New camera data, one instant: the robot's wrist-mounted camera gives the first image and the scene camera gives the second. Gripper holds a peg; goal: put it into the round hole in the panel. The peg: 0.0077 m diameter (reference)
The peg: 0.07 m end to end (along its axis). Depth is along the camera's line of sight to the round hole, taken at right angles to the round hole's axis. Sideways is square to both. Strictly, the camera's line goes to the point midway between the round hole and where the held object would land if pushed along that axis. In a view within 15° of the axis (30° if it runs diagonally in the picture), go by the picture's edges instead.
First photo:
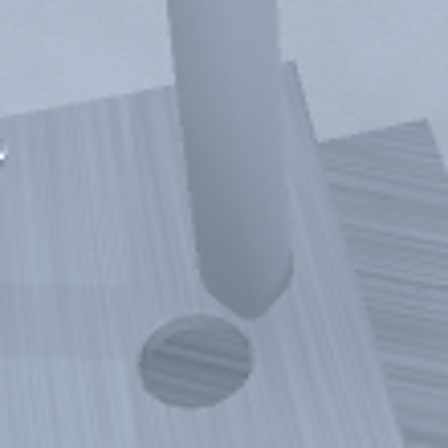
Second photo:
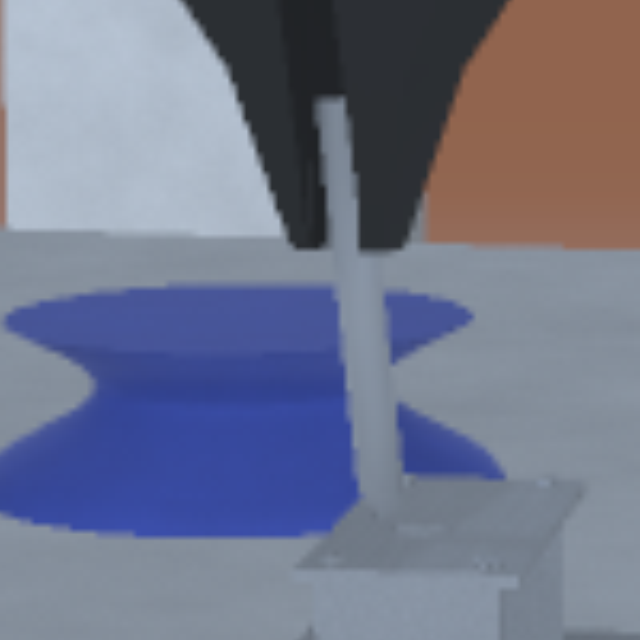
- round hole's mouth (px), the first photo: (194, 357)
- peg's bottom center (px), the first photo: (249, 304)
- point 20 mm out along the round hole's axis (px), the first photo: (147, 212)
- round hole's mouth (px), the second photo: (420, 530)
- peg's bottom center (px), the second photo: (384, 515)
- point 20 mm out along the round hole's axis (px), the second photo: (419, 412)
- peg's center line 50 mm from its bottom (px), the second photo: (352, 220)
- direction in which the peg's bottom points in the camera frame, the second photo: [0.10, 0.98, 0.15]
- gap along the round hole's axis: 2.8 mm
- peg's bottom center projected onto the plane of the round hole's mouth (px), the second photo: (384, 531)
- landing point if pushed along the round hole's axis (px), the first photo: (255, 323)
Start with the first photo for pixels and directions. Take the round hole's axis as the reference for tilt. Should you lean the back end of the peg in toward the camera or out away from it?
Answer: toward
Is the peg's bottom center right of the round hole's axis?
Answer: yes
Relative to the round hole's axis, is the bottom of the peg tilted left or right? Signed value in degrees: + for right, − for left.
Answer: -6
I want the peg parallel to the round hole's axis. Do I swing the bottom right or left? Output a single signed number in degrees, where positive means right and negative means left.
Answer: 6
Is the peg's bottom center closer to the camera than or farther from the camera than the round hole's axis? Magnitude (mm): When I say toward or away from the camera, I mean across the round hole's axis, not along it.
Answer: farther, 1.9 mm
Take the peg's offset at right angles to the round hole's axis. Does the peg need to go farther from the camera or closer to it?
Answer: Closer to the camera, by 1.9 mm.
